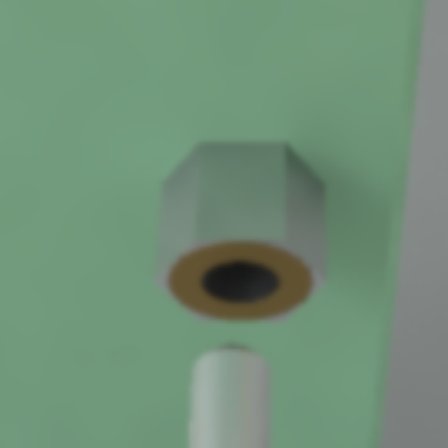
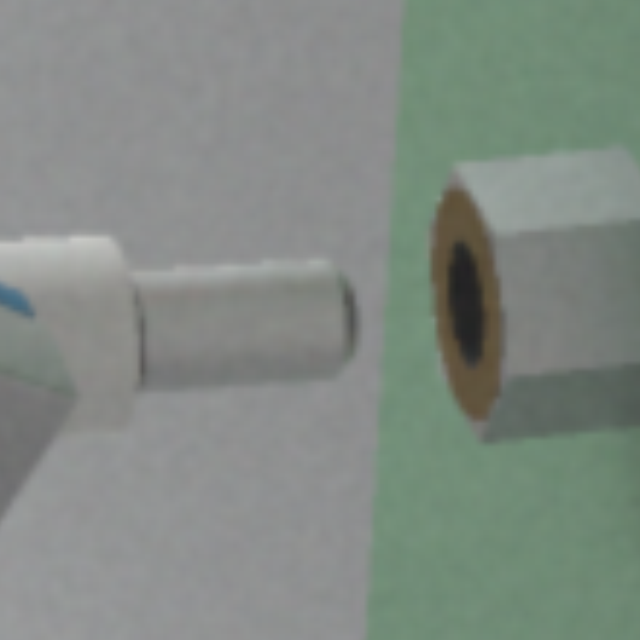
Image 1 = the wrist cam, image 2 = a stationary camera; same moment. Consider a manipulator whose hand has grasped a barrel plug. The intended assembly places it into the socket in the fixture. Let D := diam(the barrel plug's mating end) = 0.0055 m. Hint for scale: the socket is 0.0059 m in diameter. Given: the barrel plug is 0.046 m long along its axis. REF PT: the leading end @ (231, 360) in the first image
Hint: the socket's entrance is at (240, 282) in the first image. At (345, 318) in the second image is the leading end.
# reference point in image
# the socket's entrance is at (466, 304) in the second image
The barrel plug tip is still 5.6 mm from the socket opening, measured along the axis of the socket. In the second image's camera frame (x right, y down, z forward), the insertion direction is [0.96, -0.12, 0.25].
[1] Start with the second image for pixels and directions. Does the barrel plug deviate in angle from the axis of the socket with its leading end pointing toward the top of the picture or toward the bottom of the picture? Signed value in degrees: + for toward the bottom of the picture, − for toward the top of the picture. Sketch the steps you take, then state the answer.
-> Leading end at (345, 318)
10 mm back along its center line: (133, 333)
If it were straight, that would be at (131, 341)
The difference has a component of 7.8 px toward the top of the picture
At about 22.16 px/mm, that's 7.8 / 22.16 = 0.4 mm
Its back end leans asin(0.4 / 10) = 2° that way, so its leading end points toward the bottom of the picture
Answer: 2
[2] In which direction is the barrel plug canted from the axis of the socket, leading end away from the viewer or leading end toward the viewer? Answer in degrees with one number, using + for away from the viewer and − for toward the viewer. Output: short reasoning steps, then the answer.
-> If it were straight, the barrel plug would be seen about 75° from end-on
It's seen about 73° from end-on
Its back end leans 75 - 73 = 2° toward the viewer, so its leading end points away from the viewer
Answer: 2
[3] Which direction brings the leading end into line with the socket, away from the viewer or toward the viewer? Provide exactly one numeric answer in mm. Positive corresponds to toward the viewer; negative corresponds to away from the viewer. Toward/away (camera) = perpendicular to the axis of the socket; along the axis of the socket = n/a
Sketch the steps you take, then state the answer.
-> The second image: leading end at (345, 318), socket at (466, 304)
The first image: leading end at (231, 360), socket at (240, 282)
Let g be the gap along the axis, d the offset away from the second image's camera, and s the offset downward in the second image
s ≈ 0.1 mm
In the second image it looks 5.5 mm out along the axis: 0.96 g + 0.28 d = 5.5
In the first image it looks -0.5 mm across the axis (right is positive): -0.83 d + 0.56 s = -0.5
Solving: g = 5.5 mm, d = 0.7 mm
Answer: 0.7
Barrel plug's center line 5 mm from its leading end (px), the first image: (230, 431)
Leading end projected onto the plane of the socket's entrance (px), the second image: (463, 306)
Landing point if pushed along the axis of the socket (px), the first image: (234, 285)
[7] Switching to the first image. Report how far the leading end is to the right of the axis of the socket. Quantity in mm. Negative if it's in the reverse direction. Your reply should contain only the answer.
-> -0.5
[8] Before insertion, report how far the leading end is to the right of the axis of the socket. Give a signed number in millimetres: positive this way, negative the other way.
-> -0.5
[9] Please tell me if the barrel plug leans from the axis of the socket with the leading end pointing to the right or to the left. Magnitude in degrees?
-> 1° left
